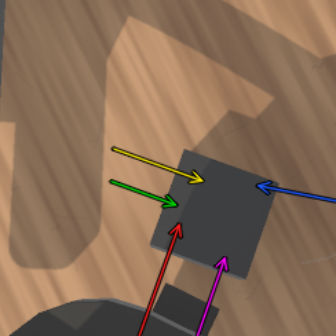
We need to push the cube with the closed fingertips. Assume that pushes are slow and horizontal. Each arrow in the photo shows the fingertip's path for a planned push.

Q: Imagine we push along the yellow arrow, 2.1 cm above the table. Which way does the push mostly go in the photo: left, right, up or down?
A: right

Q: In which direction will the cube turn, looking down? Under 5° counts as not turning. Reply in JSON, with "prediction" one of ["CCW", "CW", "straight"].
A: {"prediction": "CW"}
